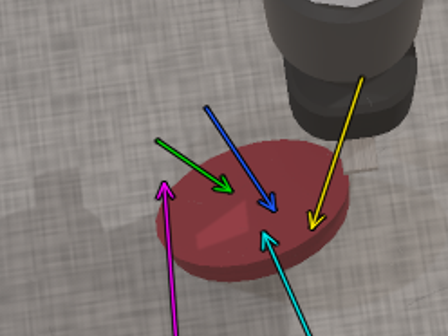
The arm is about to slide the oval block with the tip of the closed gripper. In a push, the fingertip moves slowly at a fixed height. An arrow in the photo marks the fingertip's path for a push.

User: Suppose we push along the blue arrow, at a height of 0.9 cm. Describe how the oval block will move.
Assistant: It slides, and turns clockwise by about 25° (seen from above).
